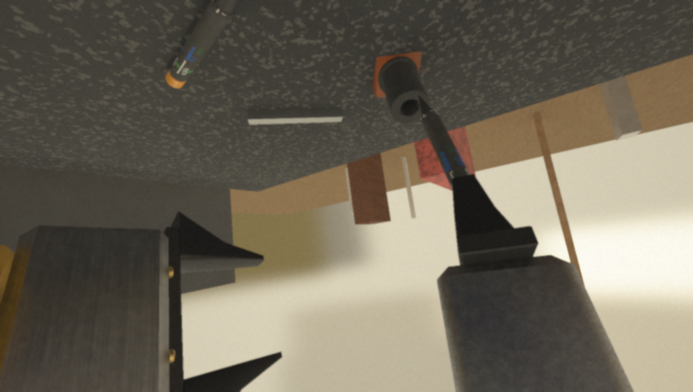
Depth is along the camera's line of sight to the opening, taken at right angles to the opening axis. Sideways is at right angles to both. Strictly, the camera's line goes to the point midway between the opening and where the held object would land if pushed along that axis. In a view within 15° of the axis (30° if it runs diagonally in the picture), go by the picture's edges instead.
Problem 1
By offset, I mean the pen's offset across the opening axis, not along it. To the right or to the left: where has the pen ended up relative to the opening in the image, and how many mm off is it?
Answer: To the right, 8.3 mm
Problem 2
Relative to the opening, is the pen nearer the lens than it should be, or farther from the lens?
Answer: Nearer
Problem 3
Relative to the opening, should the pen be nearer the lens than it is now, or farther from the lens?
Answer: Farther
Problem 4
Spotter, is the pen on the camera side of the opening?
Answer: Yes
